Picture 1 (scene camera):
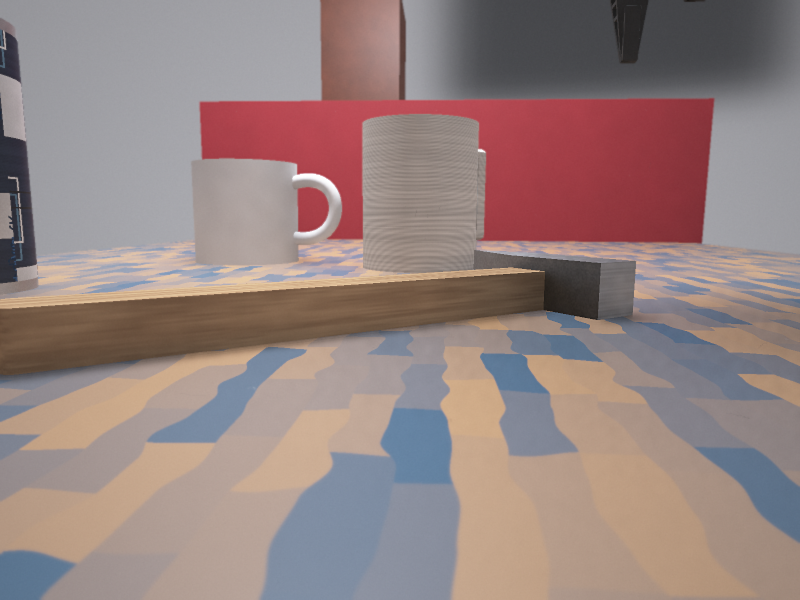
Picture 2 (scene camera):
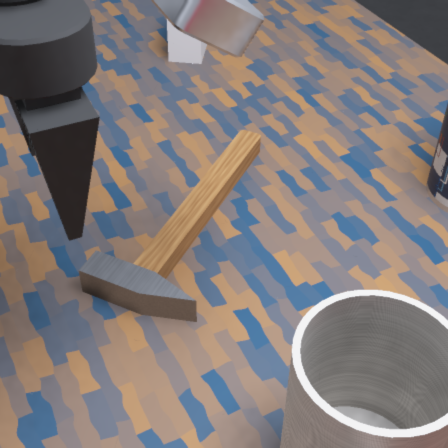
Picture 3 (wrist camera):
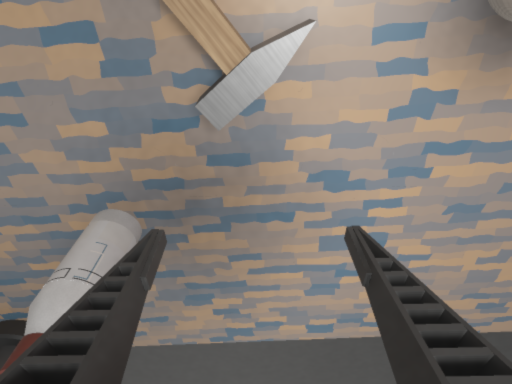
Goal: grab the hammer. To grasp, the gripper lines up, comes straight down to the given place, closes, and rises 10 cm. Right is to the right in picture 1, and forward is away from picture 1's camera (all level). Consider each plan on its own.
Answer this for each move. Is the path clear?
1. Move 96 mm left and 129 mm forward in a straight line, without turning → Yes.
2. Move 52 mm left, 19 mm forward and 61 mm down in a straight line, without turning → Yes.
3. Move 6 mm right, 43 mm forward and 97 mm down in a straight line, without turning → Yes.
